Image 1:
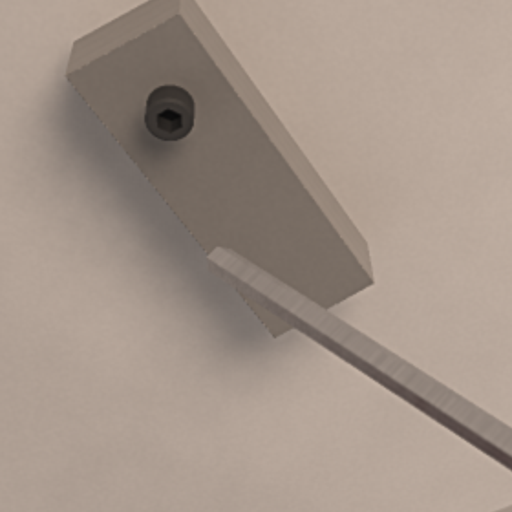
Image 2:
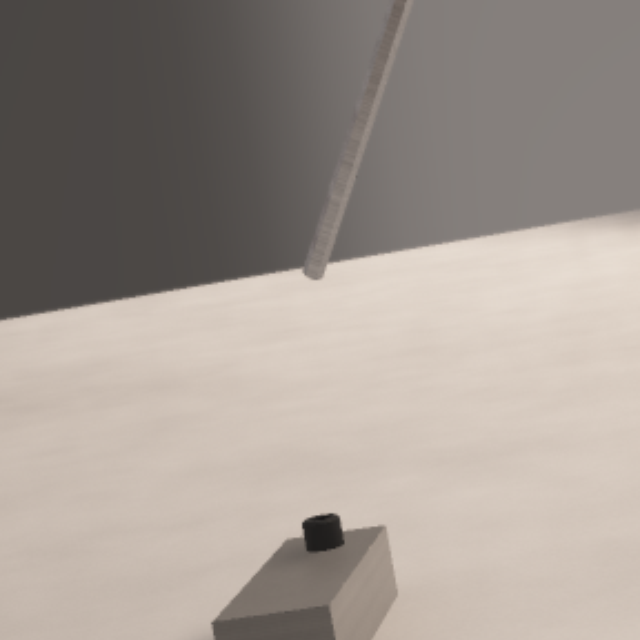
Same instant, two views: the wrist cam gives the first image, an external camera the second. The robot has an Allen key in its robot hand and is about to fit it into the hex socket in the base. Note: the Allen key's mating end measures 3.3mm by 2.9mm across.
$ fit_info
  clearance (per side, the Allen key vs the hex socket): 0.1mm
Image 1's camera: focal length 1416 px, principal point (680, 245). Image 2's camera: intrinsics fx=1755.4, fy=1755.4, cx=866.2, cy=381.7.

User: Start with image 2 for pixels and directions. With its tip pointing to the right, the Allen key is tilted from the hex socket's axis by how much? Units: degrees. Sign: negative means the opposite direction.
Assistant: -24
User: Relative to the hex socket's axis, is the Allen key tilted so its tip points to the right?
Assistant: No
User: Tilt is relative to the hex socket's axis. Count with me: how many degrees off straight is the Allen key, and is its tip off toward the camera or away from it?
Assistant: 24 degrees, away from the camera.
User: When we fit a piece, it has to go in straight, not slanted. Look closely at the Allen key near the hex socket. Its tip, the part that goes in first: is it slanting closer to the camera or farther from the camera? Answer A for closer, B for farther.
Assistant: B
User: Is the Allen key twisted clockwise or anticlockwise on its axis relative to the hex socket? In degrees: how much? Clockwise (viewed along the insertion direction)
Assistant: Anticlockwise, 1°
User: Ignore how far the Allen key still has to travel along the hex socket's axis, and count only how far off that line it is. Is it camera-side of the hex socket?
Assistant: Yes.
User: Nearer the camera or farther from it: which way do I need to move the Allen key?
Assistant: Farther from it.
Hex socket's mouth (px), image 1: (169, 121)
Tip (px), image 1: (218, 259)
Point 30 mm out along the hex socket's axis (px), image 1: (160, 226)
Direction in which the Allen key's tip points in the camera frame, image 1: [-0.75, -0.37, 0.55]
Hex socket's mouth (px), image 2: (320, 518)
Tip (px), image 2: (312, 275)
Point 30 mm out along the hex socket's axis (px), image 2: (288, 343)
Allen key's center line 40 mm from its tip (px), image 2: (384, 54)
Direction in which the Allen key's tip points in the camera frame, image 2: [-0.40, 0.84, 0.37]
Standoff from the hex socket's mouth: 41 mm
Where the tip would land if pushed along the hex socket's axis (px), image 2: (355, 515)
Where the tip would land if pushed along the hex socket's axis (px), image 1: (219, 111)
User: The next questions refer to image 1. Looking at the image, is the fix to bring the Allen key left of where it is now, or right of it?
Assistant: The fix is to bring it left.
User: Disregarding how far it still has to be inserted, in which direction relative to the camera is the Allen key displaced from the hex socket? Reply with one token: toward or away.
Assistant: toward
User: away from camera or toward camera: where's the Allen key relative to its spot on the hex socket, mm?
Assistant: toward camera, 2 mm
